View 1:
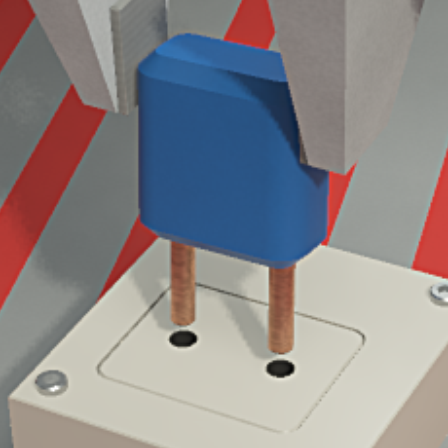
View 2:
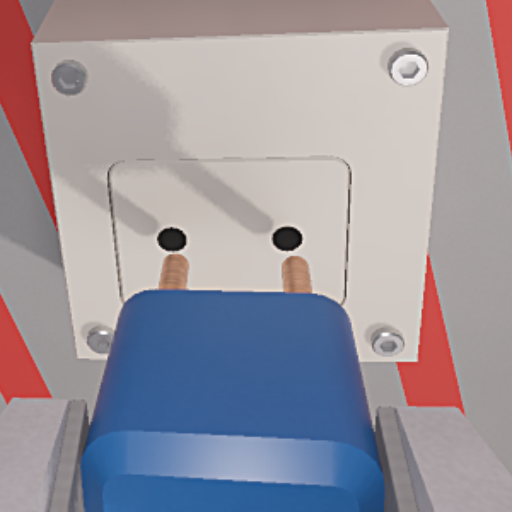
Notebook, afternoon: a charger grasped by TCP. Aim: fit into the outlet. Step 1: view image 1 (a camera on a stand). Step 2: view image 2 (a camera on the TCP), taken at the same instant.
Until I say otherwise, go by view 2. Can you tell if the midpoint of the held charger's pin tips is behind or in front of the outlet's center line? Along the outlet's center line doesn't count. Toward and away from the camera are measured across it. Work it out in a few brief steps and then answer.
View 2: tip at (235, 265), outlet at (229, 239)
View 1: tip at (231, 335), outlet at (231, 353)
Let g be the gap along the axis, d the offset away from view 2's camera, and s the offset to the right in view 2
s ≈ 0.9 mm
In view 2 it looks 4.1 mm out along the axis: 0.59 g + 0.81 d = 4.1
In view 1 it looks 3.1 mm out along the axis: 0.79 g - 0.53 d - 0.31 s = 3.1
Solving: g = 5.2 mm, d = 1.3 mm
Answer: Behind
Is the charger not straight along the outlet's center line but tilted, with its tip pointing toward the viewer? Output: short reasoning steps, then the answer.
Tip at (235, 265)
30 mm back along its center line: (231, 384)
If it were straight, that would be at (238, 410)
The difference has a component of 23.9 px toward the viewer
At about 5.78 px/mm, that's 23.9 / 5.78 = 4.1 mm
Its back end leans asin(4.1 / 30) = 8° that way, so its tip points away from the viewer
Answer: No
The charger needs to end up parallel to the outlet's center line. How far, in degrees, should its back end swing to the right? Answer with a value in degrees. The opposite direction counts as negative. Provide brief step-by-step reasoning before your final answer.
Tip at (235, 265)
30 mm back along its center line: (231, 384)
If it were straight, that would be at (238, 410)
The difference has a component of 6.0 px to the left
At about 7.91 px/mm, that's 6.0 / 7.91 = 0.8 mm
Its back end leans asin(0.8 / 30) = 2° that way, so its tip points to the right
Answer: +2
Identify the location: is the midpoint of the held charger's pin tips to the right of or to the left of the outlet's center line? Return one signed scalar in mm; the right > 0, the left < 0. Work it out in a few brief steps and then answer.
Tip at (235, 265), outlet at (229, 239)
Gap along the axis ≈ 5.2 mm
Pushed straight in, it lands at (234, 245)
Its miss has a component of 5.3 px to the right
Scale that way ≈ 6.05 px/mm
Offset = 5.3 / 6.05 = 0.9 mm
Answer: +0.9
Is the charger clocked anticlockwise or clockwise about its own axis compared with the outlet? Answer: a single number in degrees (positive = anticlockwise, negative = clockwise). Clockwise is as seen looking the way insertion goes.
-1
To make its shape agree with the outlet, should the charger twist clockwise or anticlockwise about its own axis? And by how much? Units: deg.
Anticlockwise, 1°
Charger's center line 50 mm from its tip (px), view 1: (234, 66)
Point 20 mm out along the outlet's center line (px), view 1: (227, 259)
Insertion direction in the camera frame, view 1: [0.06, 0.84, 0.54]
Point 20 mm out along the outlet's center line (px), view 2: (230, 321)
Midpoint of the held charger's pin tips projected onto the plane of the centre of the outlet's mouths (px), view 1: (232, 359)
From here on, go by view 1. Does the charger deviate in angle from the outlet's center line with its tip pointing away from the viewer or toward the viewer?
Toward
